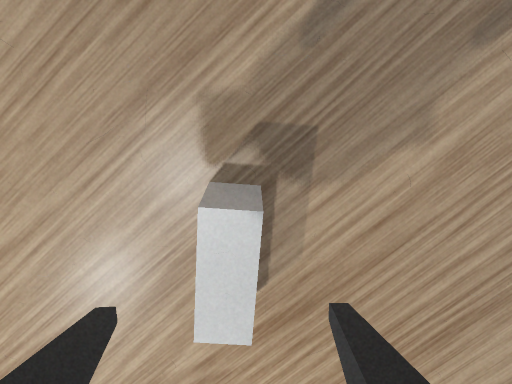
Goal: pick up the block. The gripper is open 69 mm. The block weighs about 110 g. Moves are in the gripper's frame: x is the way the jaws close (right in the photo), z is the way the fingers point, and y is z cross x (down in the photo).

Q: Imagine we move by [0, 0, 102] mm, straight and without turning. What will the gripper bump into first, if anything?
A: Nothing

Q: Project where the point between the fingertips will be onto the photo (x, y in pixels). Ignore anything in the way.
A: [235, 208]

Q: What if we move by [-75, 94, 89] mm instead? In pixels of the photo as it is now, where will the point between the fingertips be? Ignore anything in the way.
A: [121, 354]

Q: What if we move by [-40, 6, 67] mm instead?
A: [154, 242]

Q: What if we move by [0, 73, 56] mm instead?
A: [235, 365]

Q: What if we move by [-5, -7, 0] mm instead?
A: [205, 292]
